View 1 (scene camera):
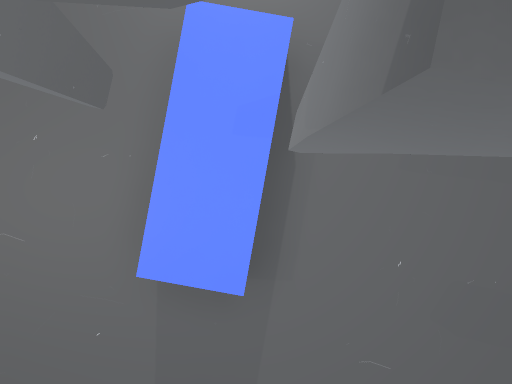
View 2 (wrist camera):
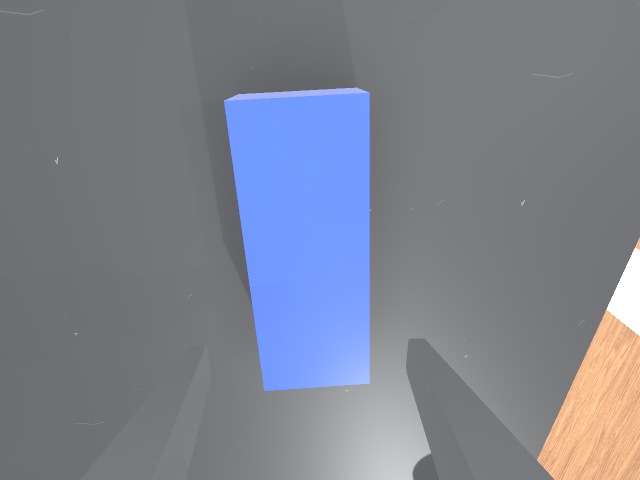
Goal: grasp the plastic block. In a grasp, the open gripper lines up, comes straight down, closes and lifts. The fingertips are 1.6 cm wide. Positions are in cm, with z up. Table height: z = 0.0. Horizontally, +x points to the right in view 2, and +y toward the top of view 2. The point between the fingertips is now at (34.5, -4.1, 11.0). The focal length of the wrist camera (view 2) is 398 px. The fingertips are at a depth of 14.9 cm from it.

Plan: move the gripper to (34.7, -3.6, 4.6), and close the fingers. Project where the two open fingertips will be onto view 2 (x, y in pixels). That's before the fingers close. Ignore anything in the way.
(239, 267) and (382, 263)

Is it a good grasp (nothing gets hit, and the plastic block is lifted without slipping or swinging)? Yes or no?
No
